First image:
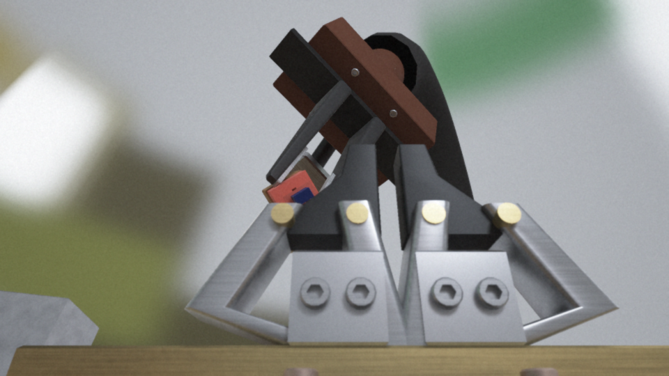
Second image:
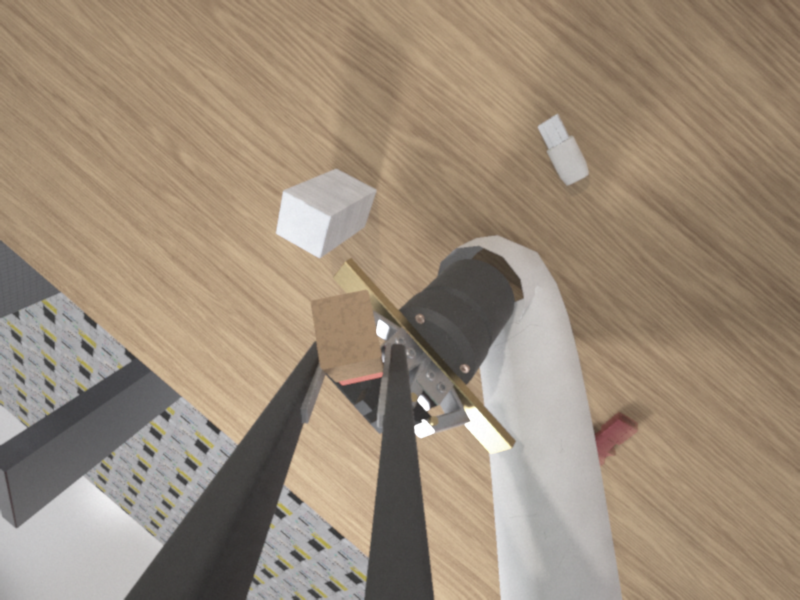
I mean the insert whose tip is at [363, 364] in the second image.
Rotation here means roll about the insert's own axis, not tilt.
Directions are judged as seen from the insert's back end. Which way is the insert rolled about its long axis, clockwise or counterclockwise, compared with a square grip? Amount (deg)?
15 degrees counterclockwise
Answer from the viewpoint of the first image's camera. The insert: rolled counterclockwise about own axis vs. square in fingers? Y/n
No
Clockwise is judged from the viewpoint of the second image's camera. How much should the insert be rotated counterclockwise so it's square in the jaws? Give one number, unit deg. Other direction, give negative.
-15
